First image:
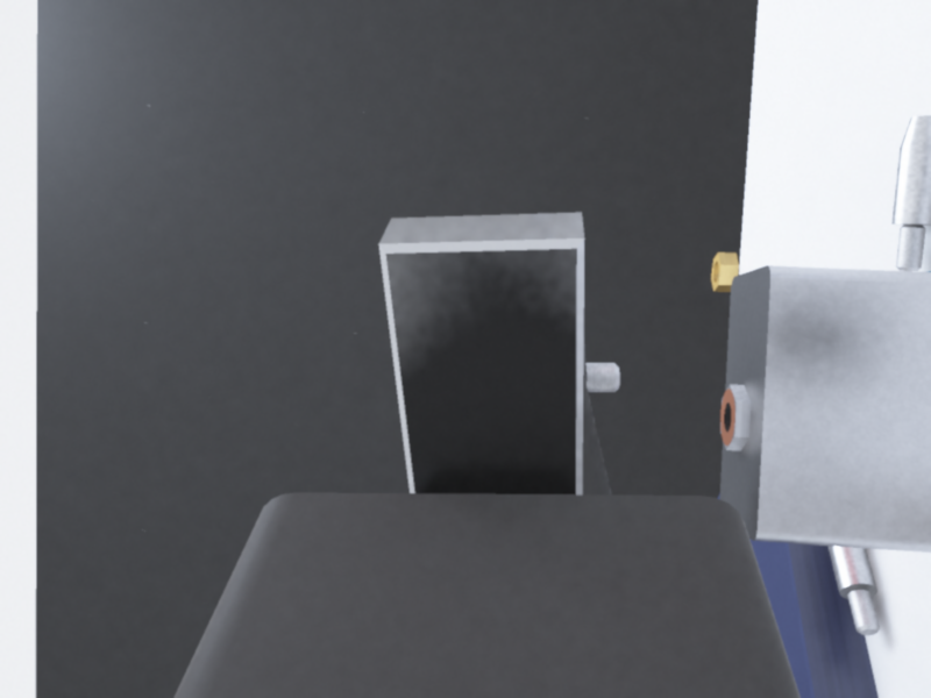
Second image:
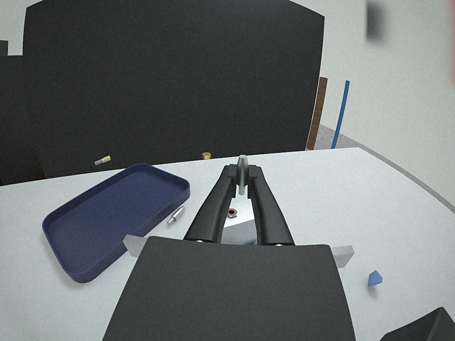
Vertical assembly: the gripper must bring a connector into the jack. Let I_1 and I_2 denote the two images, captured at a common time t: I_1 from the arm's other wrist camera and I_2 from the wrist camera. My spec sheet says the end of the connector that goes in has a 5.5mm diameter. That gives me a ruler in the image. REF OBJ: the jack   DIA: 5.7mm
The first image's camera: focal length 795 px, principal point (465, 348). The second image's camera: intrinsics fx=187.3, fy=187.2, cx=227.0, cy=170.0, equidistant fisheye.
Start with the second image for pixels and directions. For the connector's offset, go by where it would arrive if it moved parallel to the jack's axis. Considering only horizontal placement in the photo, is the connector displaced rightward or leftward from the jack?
It's displaced rightward.
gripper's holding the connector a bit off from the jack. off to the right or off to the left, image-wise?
to the right
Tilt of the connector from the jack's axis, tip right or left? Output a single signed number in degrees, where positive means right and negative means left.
+4
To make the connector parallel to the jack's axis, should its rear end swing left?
no
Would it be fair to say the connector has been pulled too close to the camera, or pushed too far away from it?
pushed
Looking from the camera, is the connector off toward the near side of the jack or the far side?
Far side
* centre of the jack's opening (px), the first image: (727, 417)
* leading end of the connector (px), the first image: (618, 377)
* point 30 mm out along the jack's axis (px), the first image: (569, 408)
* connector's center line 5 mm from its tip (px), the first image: (592, 377)
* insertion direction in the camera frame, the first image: [1.00, 0.05, -0.08]
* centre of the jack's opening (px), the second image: (231, 212)
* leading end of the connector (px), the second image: (241, 194)
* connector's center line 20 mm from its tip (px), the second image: (242, 174)
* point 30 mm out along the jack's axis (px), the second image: (234, 185)
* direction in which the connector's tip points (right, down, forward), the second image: [0.01, 0.87, 0.49]
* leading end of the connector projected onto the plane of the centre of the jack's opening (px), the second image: (239, 212)
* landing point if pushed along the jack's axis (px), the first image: (733, 383)
